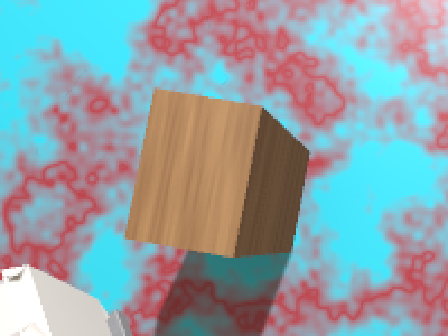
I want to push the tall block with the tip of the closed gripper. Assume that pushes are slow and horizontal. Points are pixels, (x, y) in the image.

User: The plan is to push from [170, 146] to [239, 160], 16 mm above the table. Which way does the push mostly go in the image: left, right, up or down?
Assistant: right

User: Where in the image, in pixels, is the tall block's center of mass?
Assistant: [236, 186]

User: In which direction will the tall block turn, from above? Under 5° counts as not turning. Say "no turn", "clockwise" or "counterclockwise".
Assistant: clockwise
